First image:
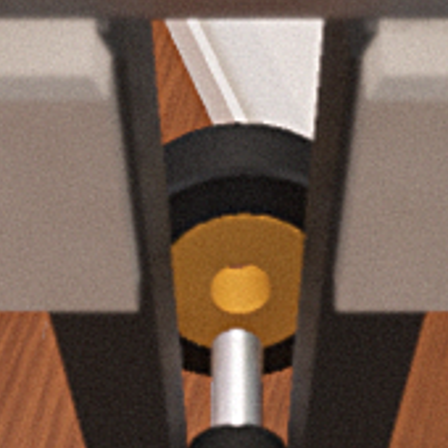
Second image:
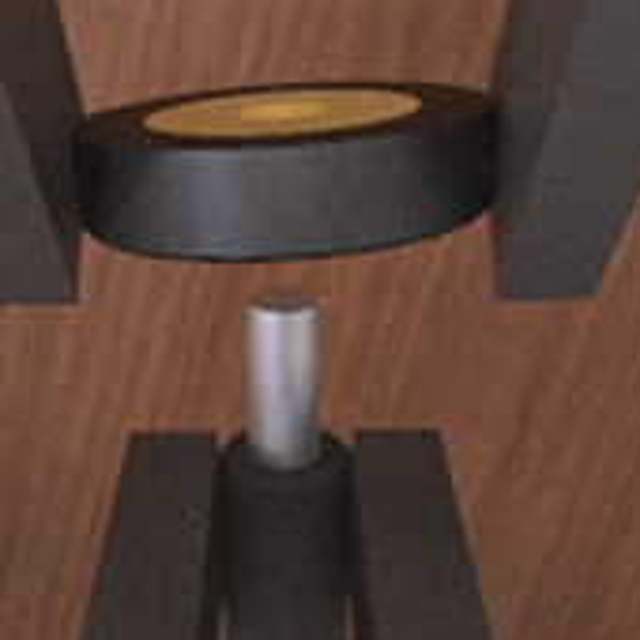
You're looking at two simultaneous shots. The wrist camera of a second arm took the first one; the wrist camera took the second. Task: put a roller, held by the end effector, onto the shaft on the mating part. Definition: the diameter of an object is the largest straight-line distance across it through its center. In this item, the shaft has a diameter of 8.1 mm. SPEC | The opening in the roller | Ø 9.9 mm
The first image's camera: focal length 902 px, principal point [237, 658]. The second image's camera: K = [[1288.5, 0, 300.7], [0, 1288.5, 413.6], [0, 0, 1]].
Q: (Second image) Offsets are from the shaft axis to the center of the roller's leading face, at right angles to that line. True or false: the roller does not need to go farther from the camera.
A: False

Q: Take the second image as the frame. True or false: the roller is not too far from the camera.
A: True

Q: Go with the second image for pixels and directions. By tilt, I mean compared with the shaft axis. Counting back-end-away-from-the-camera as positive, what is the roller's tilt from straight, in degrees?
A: 5 degrees

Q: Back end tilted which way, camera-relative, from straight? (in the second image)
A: Away from the camera.

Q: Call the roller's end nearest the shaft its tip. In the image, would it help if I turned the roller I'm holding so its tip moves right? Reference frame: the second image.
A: No

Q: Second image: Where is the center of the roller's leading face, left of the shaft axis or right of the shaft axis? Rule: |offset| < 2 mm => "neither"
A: neither

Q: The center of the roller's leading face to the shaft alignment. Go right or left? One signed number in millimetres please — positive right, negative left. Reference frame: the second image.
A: -0.6
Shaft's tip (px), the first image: [237, 347]
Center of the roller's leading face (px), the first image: [241, 289]
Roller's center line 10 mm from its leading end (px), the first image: [237, 245]
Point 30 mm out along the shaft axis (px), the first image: [237, 202]
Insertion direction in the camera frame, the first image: [0.00, 0.94, -0.33]
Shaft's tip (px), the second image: [283, 299]
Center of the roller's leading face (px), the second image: [289, 210]
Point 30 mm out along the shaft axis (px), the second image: [281, 14]
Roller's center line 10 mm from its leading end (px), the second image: [282, 113]
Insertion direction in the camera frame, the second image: [0.00, 0.89, 0.45]
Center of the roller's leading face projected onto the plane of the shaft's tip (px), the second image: [289, 303]
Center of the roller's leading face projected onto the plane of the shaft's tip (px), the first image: [241, 342]
